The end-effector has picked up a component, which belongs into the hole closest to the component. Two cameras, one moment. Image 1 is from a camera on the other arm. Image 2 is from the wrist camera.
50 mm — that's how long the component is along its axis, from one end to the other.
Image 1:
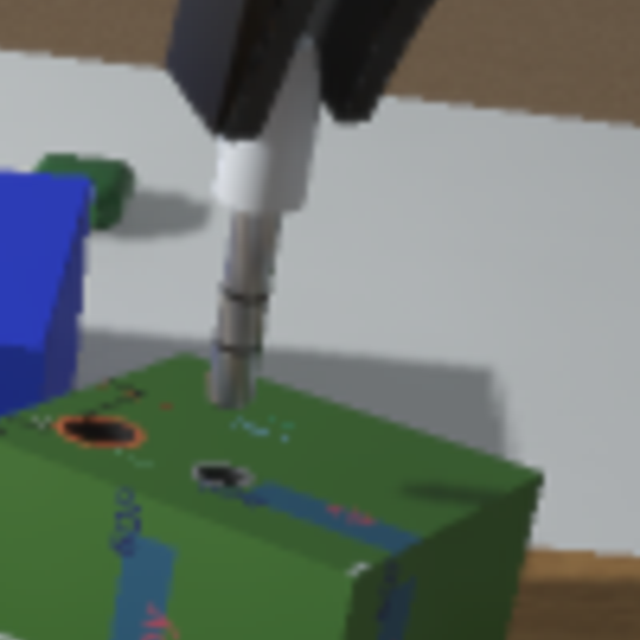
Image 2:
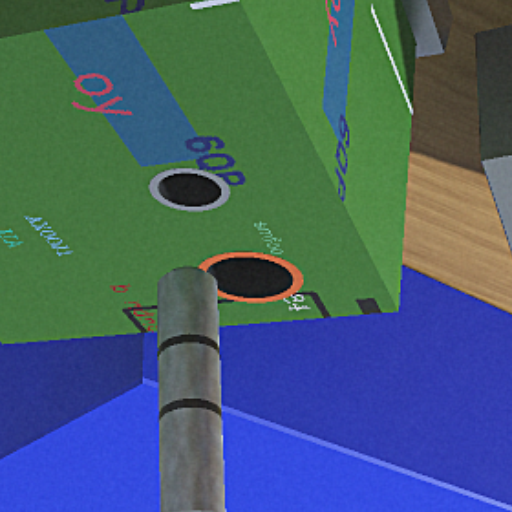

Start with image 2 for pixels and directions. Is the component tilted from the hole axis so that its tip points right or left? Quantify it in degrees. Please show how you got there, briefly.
Tip at (186, 278)
20 mm back along its center line: (190, 444)
If it were straight, that would be at (166, 454)
The difference has a component of 23.2 px right
At about 9.95 px/mm, that's 23.2 / 9.95 = 2.3 mm
Its rear end leans asin(2.3 / 20) = 7° that way, so its tip points left
Final answer: Left, 7°
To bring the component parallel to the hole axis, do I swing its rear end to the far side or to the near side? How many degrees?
Far side, 8°
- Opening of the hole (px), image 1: (222, 475)
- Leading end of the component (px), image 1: (229, 402)
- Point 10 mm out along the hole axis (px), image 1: (233, 406)
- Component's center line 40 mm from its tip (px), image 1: (271, 120)
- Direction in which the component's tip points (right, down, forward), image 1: [-0.05, 0.81, 0.59]
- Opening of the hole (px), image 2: (189, 189)
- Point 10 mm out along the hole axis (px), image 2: (179, 272)
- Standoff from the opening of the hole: 10.6 mm
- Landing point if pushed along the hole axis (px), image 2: (196, 190)
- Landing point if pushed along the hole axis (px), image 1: (217, 475)
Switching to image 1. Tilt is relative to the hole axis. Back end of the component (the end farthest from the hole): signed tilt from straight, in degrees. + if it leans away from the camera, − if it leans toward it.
-10°
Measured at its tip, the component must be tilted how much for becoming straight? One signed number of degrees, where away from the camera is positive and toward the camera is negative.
-10°
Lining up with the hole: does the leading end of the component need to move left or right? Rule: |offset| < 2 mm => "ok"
ok
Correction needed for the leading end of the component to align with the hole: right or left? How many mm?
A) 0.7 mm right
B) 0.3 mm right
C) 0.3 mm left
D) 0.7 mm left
A
